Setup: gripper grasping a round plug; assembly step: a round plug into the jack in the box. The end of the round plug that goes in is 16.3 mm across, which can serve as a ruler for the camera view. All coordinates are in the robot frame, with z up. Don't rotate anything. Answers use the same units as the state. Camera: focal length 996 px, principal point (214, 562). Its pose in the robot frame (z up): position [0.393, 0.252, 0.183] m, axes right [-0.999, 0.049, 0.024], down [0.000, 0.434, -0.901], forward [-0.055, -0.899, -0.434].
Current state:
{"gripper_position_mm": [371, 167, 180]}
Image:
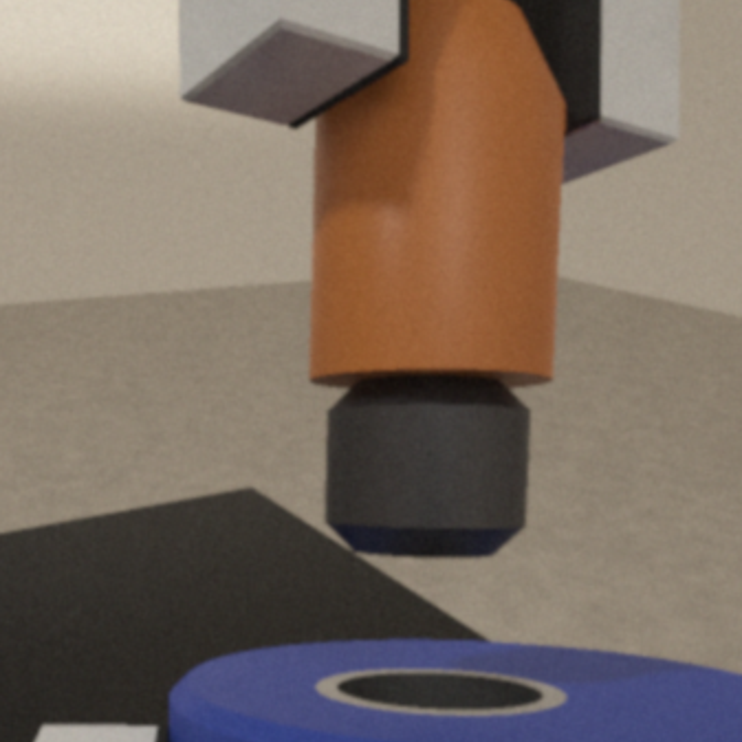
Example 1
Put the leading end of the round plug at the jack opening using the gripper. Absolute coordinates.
[370, 172, 170]

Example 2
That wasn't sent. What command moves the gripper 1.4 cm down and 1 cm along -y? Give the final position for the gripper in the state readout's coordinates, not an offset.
[371, 157, 166]
